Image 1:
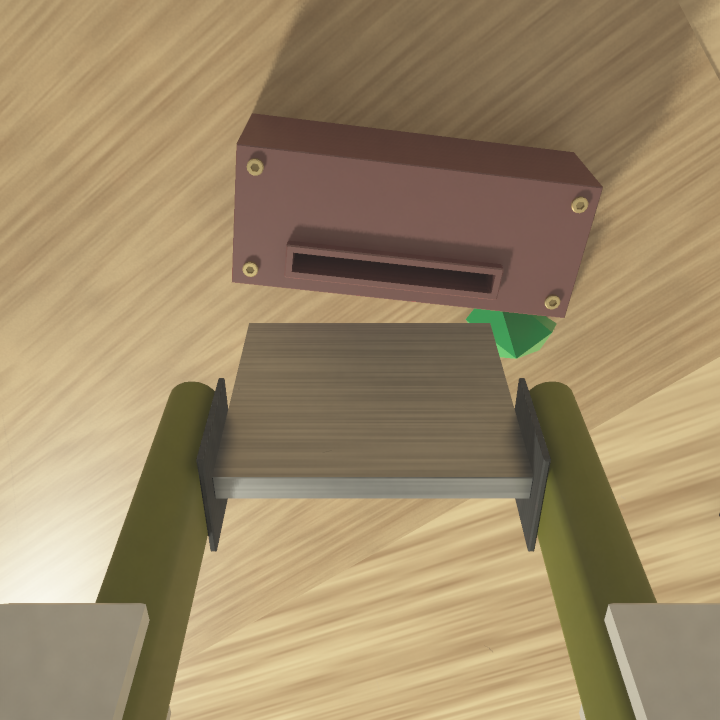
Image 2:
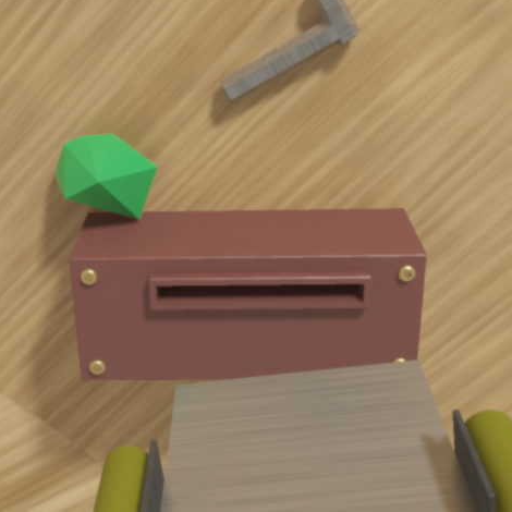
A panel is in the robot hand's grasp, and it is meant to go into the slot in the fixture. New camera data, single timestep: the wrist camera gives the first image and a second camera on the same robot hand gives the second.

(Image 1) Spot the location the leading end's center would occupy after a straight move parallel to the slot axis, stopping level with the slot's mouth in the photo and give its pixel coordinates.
(368, 264)
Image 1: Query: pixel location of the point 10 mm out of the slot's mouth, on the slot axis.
(395, 288)
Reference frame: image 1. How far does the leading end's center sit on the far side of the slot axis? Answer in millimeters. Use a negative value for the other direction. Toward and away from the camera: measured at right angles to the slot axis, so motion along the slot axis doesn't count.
-3.5
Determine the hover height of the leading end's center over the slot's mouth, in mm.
40.5
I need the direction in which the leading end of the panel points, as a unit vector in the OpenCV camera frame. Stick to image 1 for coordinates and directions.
[0.00, -0.55, 0.84]
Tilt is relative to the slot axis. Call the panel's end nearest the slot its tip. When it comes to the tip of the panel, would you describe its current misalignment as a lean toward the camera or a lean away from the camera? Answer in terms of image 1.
Toward
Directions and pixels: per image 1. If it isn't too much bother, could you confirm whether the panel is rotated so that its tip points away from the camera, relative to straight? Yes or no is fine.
No
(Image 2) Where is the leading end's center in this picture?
(297, 381)
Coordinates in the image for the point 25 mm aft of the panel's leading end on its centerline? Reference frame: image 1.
(370, 391)
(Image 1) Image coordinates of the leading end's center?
(369, 331)
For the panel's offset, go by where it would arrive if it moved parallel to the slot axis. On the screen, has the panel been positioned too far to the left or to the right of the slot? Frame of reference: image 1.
It has been positioned too far to the left.
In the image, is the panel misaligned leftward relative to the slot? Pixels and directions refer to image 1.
Yes
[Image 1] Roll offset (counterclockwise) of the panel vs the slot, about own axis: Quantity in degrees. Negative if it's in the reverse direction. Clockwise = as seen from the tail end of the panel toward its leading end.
6.8
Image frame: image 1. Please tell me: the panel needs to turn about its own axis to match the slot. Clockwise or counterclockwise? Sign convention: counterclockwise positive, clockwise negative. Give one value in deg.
-6.8
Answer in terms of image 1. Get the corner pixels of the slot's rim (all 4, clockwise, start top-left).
(293, 252), (495, 275), (491, 293), (291, 271)
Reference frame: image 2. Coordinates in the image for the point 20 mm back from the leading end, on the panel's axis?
(303, 431)
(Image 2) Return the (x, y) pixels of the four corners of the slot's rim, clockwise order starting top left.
(155, 285), (364, 283), (363, 302), (156, 304)
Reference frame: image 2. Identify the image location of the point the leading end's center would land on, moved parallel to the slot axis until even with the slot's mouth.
(286, 300)
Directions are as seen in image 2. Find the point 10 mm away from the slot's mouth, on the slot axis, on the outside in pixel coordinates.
(260, 311)
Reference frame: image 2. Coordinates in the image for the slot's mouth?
(259, 294)
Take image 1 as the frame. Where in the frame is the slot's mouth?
(393, 273)
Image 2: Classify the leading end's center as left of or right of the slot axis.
right
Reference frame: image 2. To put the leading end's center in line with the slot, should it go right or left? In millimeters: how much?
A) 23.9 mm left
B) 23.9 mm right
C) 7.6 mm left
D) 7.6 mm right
C
